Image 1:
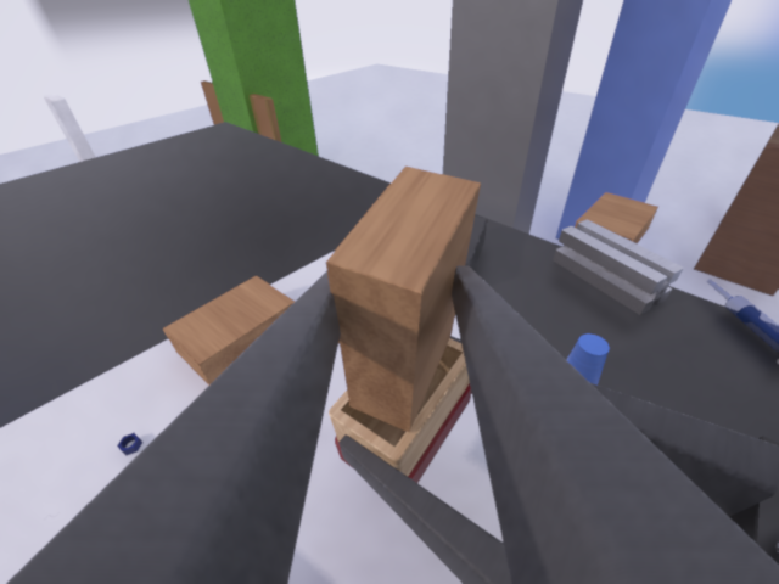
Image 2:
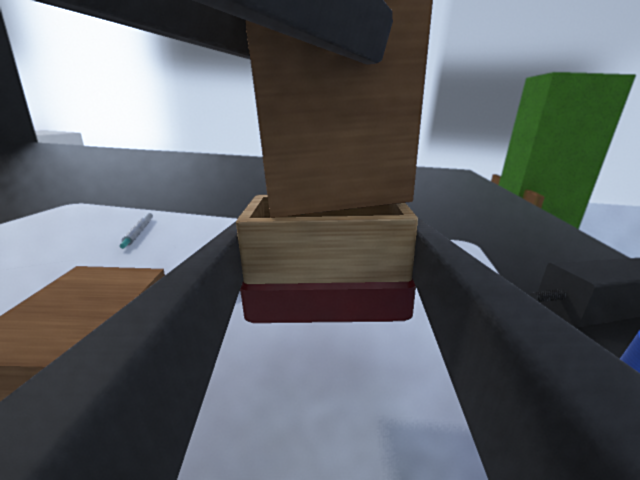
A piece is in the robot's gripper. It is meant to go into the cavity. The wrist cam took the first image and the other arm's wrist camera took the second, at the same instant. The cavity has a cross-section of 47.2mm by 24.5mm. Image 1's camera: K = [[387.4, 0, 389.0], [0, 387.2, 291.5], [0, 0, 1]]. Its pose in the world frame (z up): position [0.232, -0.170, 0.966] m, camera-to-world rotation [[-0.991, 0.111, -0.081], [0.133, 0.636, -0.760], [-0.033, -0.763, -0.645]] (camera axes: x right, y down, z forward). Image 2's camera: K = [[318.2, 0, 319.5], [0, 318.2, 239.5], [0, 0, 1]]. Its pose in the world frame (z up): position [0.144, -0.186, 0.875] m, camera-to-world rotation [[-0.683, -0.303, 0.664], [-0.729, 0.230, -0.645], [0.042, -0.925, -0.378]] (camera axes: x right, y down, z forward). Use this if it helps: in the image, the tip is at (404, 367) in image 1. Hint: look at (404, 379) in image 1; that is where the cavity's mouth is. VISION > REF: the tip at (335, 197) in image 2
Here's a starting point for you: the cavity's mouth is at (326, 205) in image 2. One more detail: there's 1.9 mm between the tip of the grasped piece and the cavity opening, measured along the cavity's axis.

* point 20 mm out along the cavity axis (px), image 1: (402, 346)
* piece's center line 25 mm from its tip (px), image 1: (406, 328)
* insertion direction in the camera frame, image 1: [0.07, 0.72, 0.69]
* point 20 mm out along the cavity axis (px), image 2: (324, 143)
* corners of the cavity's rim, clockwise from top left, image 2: (263, 197), (389, 194), (404, 215), (249, 218)
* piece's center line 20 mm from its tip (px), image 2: (334, 137)
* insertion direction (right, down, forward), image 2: [0.02, 0.92, 0.39]
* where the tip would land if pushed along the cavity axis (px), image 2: (335, 203)
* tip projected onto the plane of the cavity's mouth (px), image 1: (404, 370)
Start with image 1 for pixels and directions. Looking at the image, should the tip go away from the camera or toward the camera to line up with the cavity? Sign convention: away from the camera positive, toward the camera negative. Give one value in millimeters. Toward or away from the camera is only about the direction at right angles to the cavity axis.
-4.0
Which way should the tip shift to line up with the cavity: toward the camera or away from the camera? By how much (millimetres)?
4.0 mm toward
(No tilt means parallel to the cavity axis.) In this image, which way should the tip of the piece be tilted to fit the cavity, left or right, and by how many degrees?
Right, 4 degrees
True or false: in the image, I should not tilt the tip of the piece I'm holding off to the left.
True
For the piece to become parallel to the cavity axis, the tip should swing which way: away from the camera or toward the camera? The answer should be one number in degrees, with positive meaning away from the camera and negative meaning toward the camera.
-4
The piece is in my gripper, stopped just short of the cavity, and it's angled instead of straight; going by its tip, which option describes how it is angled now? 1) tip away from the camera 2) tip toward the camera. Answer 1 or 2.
1
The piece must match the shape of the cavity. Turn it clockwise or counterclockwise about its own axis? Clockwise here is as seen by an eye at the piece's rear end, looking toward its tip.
clockwise
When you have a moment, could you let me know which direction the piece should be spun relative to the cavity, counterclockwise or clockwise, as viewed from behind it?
Clockwise
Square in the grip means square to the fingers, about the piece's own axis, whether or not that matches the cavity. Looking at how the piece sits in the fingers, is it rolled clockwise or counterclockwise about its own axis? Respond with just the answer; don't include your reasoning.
clockwise
